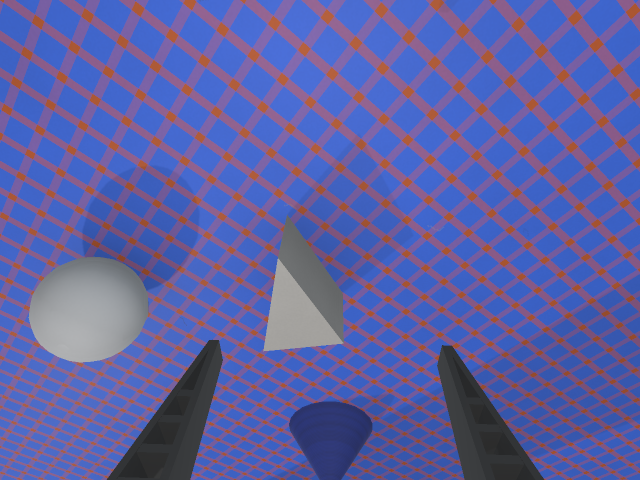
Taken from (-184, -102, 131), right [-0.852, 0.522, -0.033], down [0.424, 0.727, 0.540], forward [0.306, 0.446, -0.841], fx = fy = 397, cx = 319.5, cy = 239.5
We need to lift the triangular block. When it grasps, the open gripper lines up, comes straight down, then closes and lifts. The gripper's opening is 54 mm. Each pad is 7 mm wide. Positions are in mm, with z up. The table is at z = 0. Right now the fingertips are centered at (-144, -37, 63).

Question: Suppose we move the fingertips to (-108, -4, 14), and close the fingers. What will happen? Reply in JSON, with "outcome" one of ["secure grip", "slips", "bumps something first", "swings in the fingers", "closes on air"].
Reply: {"outcome": "closes on air"}
